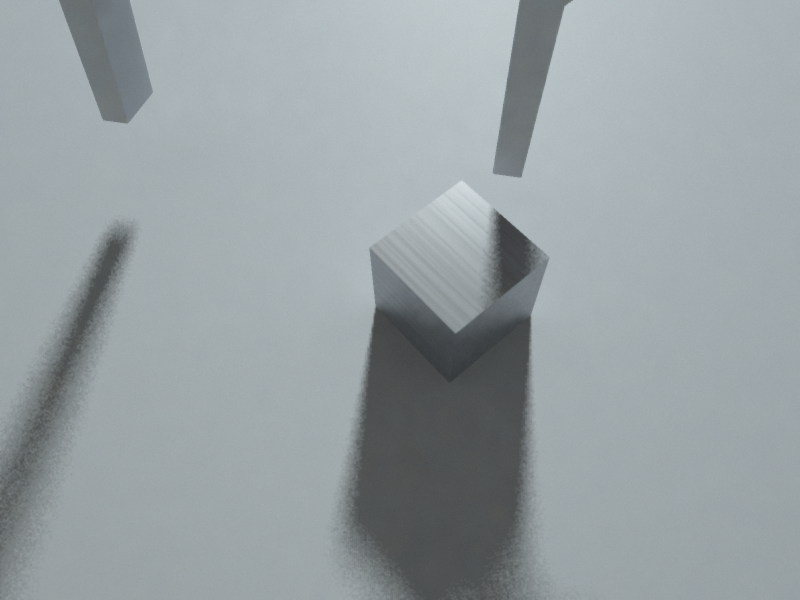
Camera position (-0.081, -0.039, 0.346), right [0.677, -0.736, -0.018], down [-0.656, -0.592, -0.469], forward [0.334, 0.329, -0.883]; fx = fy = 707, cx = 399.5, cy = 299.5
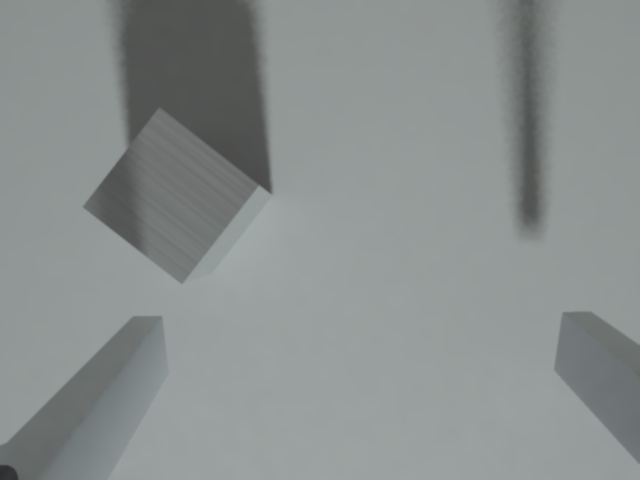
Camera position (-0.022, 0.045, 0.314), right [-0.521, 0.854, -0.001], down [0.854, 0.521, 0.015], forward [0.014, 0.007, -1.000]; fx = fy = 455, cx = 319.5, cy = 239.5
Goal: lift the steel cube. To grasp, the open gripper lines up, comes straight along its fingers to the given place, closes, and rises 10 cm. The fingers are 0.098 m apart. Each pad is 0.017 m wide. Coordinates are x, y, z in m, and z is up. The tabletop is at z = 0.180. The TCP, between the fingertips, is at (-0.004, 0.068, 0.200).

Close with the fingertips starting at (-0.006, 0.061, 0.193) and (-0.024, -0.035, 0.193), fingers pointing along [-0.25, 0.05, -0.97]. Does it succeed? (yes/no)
yes
